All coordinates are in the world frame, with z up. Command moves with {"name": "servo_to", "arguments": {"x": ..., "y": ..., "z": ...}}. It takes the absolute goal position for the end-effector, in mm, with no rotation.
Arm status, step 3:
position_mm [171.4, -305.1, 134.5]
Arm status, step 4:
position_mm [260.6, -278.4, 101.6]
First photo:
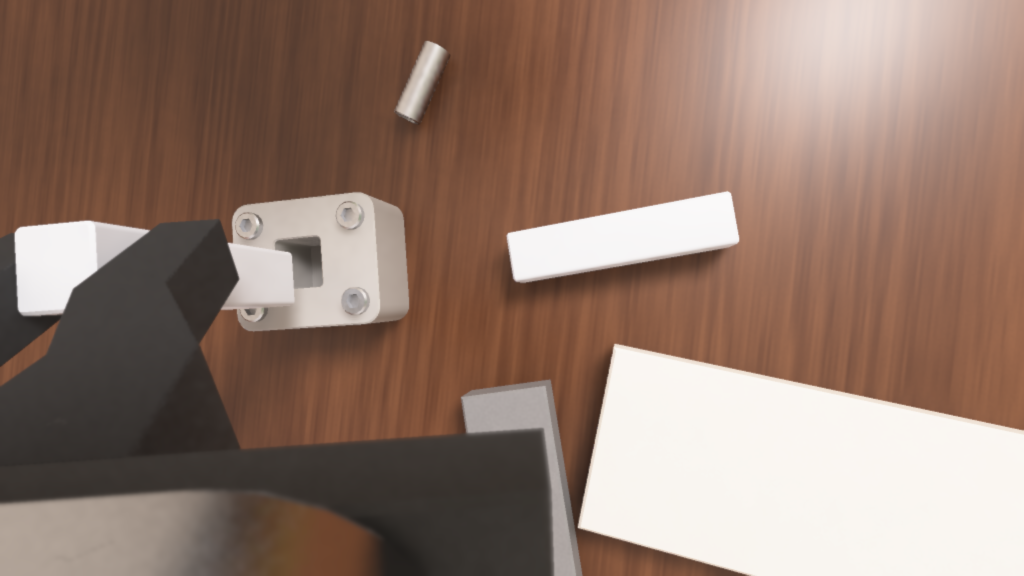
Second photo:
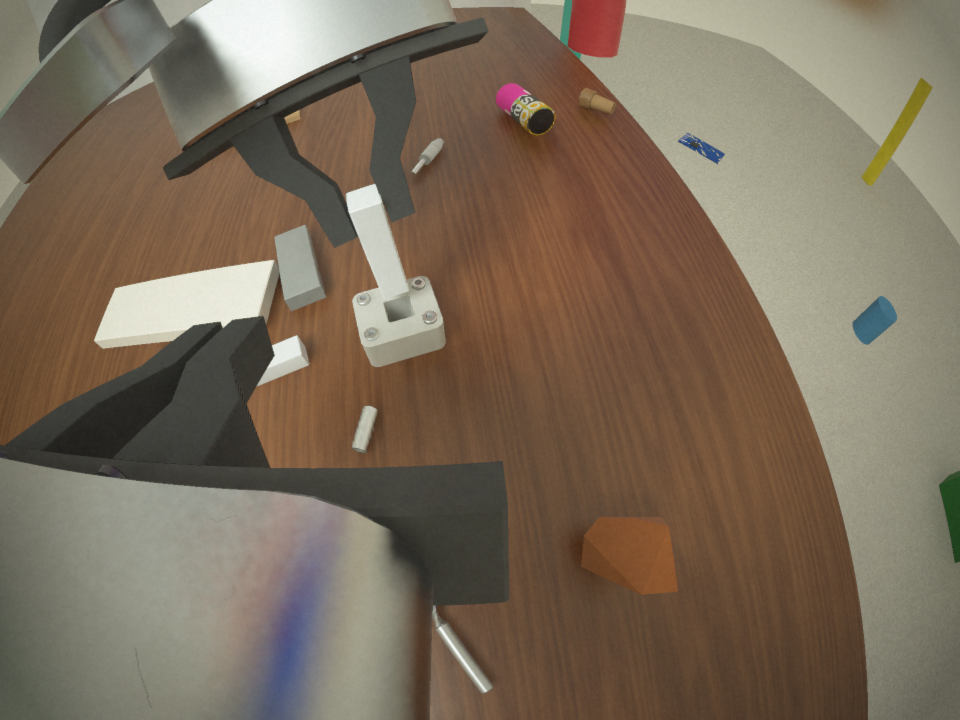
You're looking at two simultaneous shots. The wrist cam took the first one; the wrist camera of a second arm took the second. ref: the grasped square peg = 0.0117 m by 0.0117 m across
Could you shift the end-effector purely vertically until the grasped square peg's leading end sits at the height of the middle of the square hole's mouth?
{"name": "servo_to", "arguments": {"x": 260.6, "y": -278.4, "z": 90.7}}
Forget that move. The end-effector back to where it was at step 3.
{"name": "servo_to", "arguments": {"x": 171.4, "y": -305.1, "z": 134.5}}
